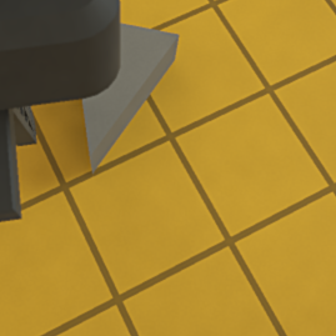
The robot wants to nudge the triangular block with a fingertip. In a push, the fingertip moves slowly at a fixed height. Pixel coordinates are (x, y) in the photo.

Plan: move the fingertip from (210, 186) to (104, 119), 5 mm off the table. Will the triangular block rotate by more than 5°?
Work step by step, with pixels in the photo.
In the photo, it goes mostly left.
The center of mass is at (114, 77). Projected to the push's height, it's at (114, 83).
The push's line passes below the center of mass.
Pushing left, below the center of mass, turns it clockwise.
Answer: Yes
